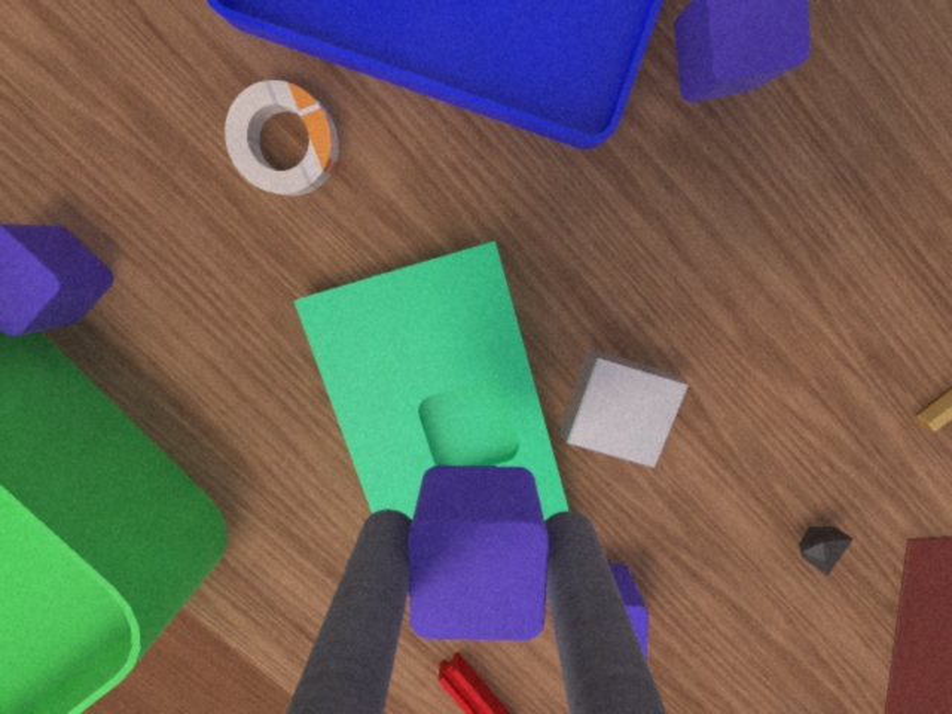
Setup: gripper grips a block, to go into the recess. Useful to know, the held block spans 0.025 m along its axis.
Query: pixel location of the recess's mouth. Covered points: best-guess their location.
(468, 429)
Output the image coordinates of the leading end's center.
(478, 516)
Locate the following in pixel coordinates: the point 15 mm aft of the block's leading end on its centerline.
(477, 552)
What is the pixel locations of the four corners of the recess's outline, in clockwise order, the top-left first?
(413, 400), (499, 376), (523, 457), (439, 479)
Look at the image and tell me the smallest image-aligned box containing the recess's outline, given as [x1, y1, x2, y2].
[413, 376, 523, 479]
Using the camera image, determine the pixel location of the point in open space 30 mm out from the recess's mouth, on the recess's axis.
(466, 464)
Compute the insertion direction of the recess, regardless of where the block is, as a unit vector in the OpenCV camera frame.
[0.01, -0.23, 0.97]
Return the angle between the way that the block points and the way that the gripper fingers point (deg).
0.1
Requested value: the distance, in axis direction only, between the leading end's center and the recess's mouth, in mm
61.8
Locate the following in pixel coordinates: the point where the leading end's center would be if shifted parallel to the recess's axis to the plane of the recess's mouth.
(478, 427)
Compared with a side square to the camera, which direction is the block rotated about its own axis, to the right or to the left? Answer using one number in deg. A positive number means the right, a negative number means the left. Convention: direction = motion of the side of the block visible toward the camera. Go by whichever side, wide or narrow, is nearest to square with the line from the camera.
+0.4
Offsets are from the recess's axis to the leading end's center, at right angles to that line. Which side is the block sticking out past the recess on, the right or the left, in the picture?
right
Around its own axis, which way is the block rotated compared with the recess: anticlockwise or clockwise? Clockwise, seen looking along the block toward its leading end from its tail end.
Clockwise
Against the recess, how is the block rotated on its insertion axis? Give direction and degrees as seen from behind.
Clockwise 16.8°
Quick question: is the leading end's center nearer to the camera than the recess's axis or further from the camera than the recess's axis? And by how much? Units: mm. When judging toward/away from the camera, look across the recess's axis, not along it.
0.7 mm nearer
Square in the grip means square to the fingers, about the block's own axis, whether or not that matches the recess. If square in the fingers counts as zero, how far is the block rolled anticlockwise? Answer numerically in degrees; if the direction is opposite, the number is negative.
-0.4
